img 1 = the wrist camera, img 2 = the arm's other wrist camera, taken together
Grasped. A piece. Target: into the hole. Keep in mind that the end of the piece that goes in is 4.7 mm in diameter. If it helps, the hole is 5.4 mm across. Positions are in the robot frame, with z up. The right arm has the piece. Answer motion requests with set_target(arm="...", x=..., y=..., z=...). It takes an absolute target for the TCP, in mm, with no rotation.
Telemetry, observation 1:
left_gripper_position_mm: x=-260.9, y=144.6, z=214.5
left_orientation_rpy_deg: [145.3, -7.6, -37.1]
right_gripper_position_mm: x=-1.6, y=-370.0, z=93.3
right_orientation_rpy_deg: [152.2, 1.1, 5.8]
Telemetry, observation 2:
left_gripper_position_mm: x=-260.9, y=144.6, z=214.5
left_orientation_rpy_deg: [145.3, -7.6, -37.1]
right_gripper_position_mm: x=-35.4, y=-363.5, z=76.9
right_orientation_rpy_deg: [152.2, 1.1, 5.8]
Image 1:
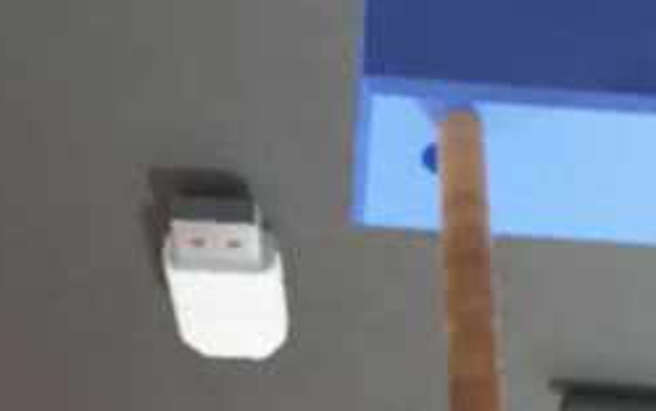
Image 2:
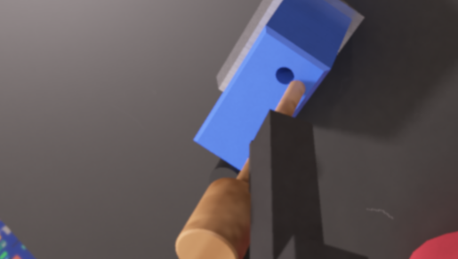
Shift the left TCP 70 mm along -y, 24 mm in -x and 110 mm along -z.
set_target(arm="left", x=-284.9, y=74.6, z=104.5)
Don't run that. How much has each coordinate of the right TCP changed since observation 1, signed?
x=-33.8, y=6.5, z=-16.4
